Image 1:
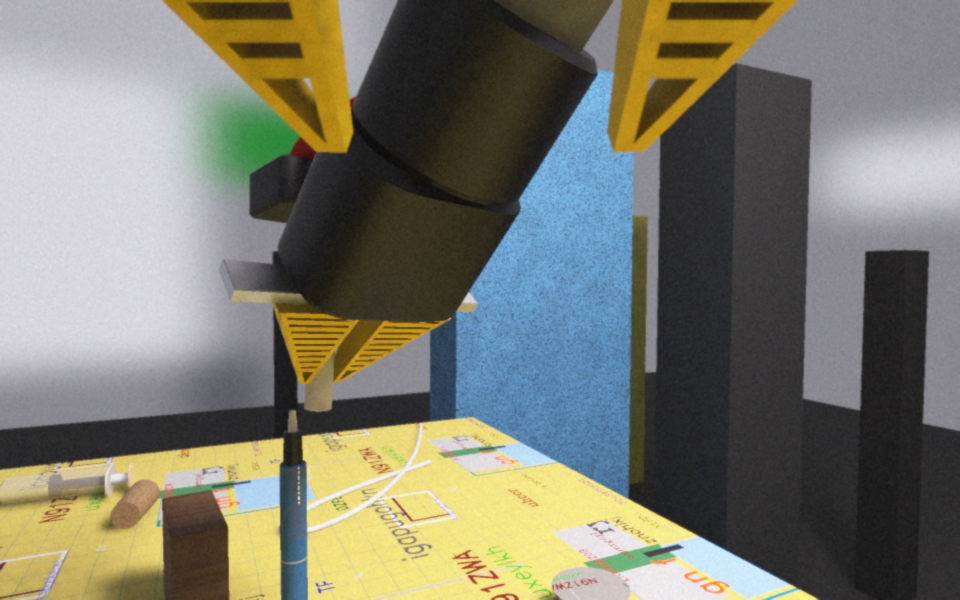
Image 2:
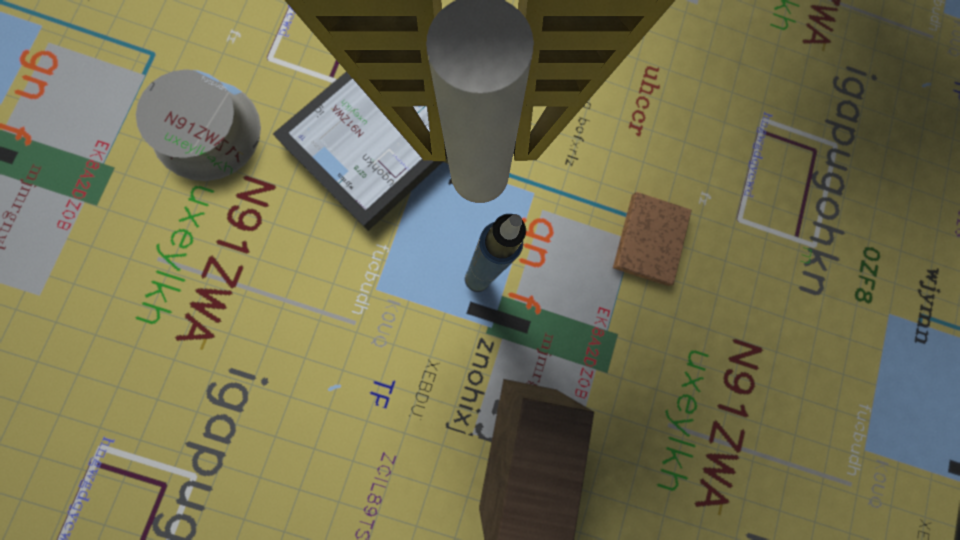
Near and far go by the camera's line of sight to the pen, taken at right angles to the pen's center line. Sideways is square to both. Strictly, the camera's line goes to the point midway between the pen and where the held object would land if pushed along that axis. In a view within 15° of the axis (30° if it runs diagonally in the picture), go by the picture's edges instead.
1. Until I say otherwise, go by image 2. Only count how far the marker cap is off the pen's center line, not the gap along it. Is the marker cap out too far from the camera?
Yes
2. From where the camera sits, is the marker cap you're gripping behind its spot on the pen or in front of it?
Behind
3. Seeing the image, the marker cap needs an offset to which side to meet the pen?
The right
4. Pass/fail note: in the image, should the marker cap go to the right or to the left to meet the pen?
To the right
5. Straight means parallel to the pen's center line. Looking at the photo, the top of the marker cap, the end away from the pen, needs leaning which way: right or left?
right
